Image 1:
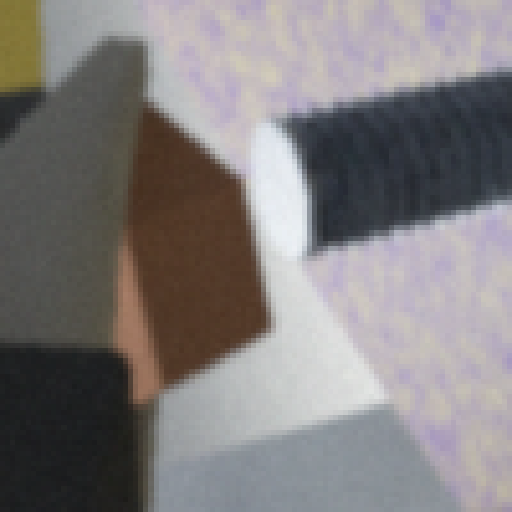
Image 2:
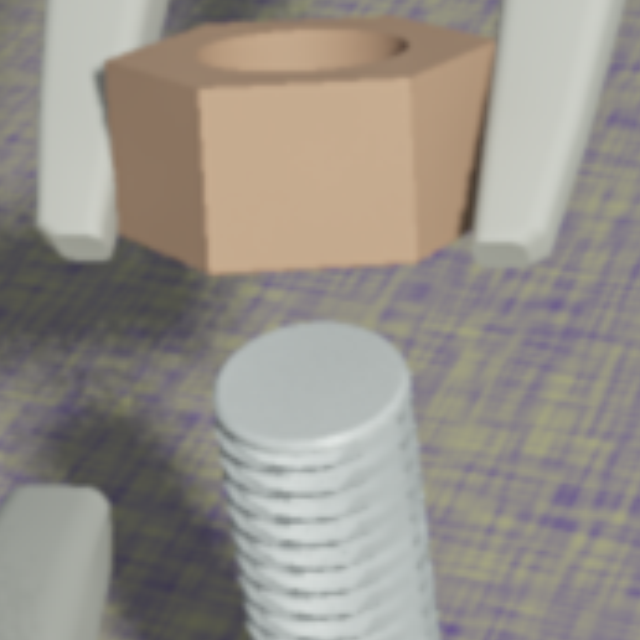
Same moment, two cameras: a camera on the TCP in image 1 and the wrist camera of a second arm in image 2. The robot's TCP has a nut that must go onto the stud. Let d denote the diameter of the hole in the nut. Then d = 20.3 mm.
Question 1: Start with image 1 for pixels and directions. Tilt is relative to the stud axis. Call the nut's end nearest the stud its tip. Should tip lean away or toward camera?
toward
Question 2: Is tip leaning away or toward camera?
away
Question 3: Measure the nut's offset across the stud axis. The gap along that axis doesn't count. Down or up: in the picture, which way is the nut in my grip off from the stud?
down
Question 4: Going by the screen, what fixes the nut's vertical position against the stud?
Bring it higher
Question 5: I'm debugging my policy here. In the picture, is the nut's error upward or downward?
Downward
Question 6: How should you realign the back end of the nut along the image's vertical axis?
Tilt it up
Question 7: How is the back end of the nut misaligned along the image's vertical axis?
Tilted down
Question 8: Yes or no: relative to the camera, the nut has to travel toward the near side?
No
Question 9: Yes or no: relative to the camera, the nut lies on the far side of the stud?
No
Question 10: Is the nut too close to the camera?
Yes.
